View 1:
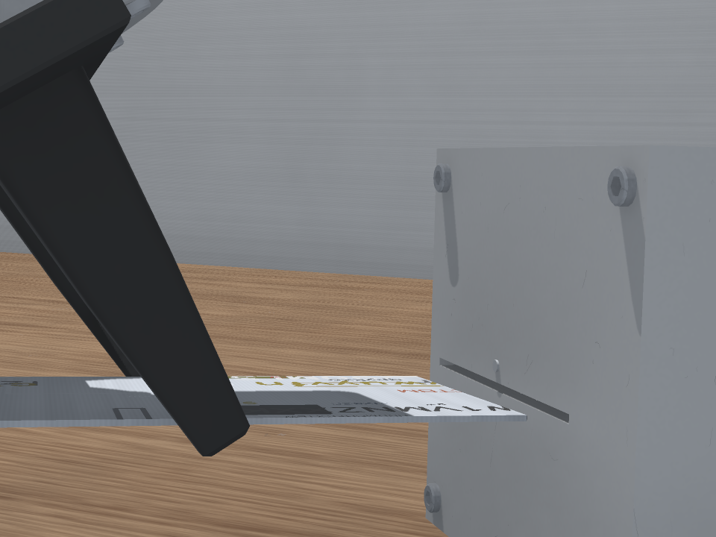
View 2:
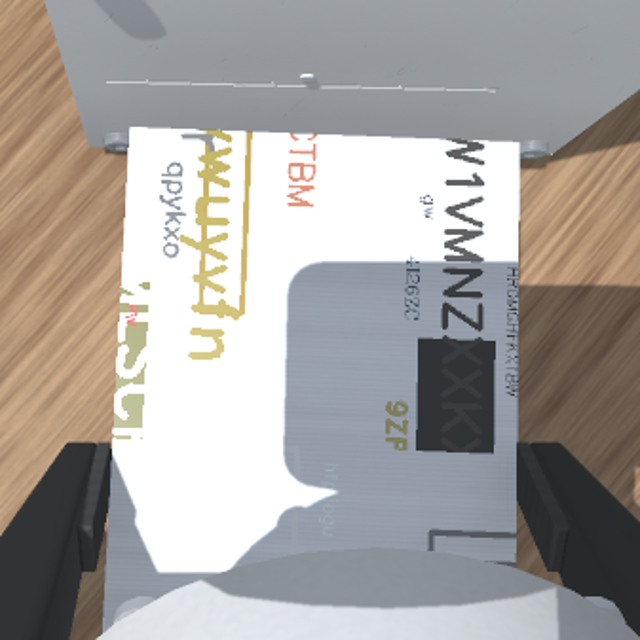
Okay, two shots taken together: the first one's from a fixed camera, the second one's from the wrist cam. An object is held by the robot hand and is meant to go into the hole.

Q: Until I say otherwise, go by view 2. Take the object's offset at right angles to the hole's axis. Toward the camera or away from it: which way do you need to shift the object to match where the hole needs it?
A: Toward
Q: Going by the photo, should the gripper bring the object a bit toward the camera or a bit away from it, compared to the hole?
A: A bit toward the camera, 1.2 mm.
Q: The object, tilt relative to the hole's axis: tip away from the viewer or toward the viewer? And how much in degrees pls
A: 1° away
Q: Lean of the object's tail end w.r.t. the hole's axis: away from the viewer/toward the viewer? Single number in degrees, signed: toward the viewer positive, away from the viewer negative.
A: 1
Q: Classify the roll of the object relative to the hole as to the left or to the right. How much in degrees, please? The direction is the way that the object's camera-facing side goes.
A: 4° left
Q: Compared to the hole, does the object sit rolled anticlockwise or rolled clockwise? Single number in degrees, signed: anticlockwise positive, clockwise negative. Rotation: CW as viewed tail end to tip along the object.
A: 4
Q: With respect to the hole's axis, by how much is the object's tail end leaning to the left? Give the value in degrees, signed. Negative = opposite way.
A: 2
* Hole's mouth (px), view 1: (496, 386)
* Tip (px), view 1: (465, 395)
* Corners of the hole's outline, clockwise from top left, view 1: (441, 358), (566, 413), (566, 422), (441, 365)
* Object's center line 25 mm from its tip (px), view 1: (317, 396)
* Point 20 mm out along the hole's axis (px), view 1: (383, 389)
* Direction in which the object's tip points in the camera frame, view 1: [0.97, 0.02, 0.25]
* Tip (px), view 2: (324, 134)
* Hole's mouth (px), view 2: (304, 85)
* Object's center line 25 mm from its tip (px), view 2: (318, 312)
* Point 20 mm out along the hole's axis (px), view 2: (304, 227)
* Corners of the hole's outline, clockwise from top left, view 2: (111, 79), (492, 87), (489, 91), (112, 82)
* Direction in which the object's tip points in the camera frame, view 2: [0.04, -0.99, 0.11]
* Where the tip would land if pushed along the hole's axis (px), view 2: (323, 87)
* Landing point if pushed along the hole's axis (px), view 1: (502, 394)
